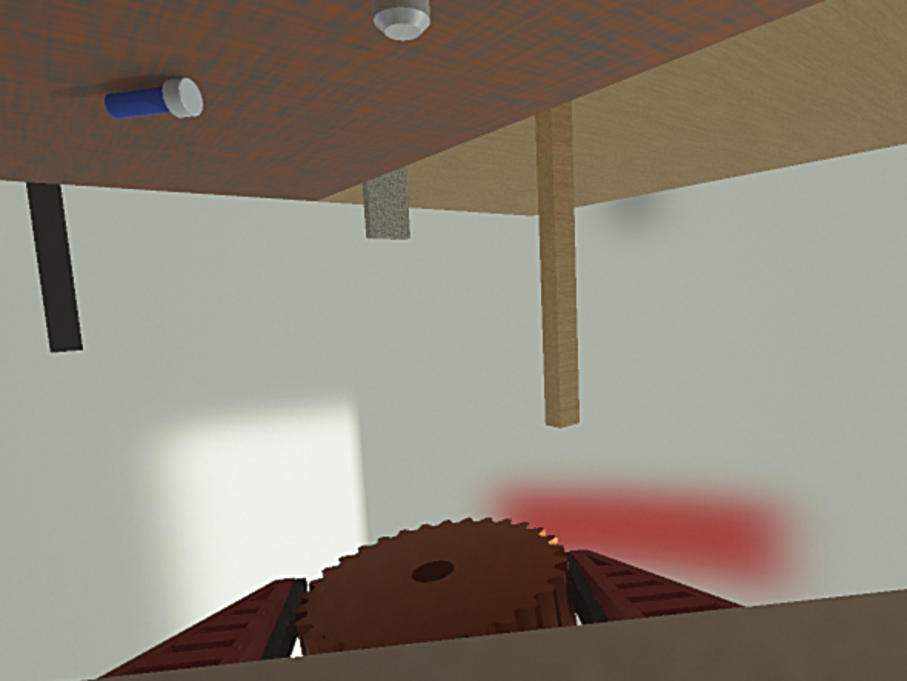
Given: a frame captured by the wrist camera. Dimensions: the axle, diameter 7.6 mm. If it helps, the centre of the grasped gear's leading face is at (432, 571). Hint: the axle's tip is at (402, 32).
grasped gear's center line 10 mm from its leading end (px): (441, 618)
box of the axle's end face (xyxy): [384, 23, 420, 40]
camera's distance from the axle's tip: 8.7 cm
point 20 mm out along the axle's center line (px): (411, 183)
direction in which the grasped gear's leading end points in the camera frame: [-0.17, -0.98, -0.08]
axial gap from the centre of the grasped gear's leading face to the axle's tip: 90.0 mm
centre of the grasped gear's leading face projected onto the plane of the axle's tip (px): (403, 94)
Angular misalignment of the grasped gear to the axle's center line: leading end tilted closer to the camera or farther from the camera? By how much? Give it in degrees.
farther, 3 deg
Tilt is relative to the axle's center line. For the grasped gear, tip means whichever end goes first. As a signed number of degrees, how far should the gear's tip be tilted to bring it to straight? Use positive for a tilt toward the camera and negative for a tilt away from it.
+3°
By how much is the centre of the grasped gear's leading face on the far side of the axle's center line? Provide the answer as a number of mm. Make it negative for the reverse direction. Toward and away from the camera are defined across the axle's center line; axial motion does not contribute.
23.3
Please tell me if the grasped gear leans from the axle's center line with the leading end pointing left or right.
left
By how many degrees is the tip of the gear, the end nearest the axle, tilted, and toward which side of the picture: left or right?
7° to the left
